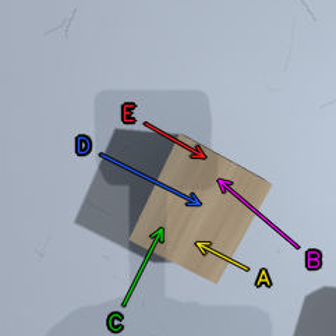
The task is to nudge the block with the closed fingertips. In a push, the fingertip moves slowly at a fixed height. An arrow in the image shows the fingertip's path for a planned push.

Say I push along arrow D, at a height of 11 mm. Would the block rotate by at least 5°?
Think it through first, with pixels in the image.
The push goes from (100, 154) to (199, 204).
In the image, it goes mostly right.
The center of mass is at (199, 206).
The push's line passes through the center of mass.
Pushing right, through the center of mass, slides it with almost no turn.
Answer: No.
